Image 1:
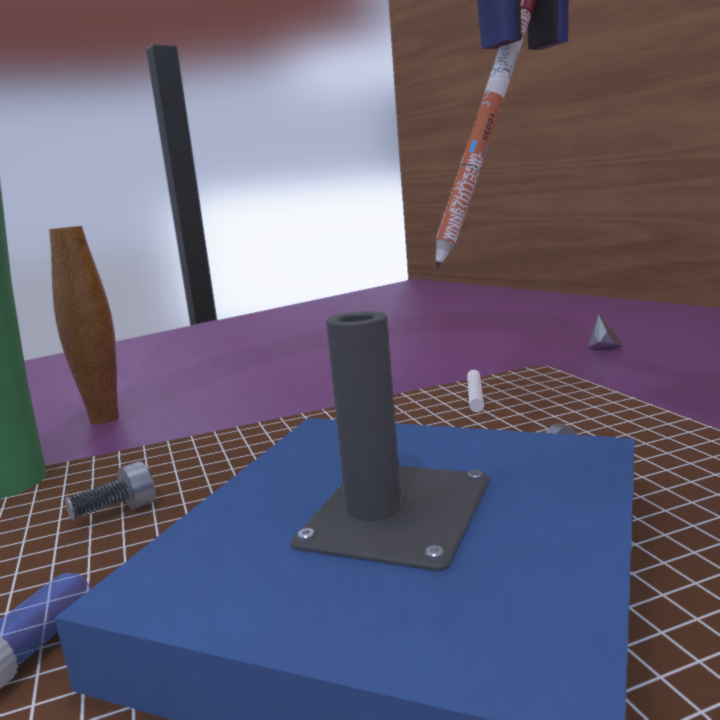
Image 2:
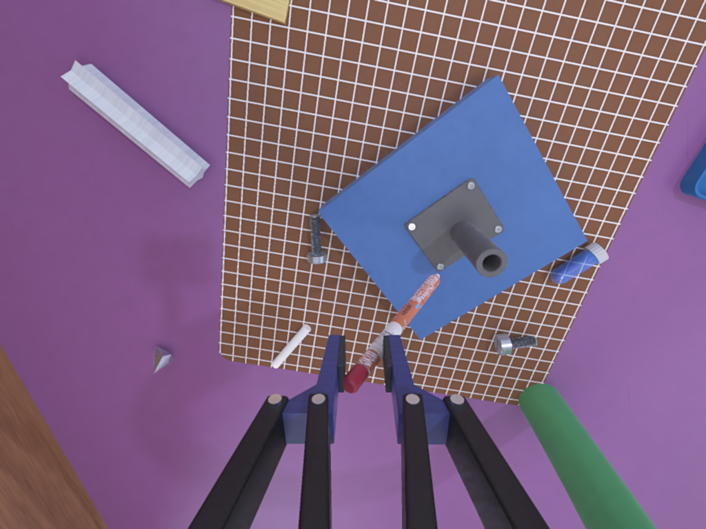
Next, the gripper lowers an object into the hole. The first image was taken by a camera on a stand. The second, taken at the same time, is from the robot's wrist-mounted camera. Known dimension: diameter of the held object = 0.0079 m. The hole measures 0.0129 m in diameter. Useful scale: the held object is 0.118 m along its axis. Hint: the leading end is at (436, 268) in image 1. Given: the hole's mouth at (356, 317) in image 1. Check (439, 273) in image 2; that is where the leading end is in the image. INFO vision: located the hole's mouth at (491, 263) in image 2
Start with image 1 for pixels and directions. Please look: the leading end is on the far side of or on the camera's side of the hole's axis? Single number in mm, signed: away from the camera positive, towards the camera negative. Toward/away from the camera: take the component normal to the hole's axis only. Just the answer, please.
24.0
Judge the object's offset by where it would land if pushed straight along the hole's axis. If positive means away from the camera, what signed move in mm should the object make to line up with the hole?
-24.0 mm
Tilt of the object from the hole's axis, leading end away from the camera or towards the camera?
Towards
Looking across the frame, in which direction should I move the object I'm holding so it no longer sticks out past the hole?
To the left.
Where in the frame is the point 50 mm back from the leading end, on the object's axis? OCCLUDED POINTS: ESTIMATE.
(476, 147)
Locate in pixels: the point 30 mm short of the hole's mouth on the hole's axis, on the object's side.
(348, 232)
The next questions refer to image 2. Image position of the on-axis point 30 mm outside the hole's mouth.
(508, 281)
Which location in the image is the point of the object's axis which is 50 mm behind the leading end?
(410, 308)
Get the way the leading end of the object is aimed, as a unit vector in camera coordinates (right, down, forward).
[0.51, -0.37, 0.77]
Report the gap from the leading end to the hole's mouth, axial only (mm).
11.7 mm
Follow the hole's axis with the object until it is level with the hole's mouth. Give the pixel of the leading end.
(435, 267)
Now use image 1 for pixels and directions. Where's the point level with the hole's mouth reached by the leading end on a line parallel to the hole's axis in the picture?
(438, 298)
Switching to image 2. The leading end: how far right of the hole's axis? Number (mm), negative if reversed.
-39.1
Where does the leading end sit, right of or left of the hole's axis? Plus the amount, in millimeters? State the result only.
Left, 39.1 mm
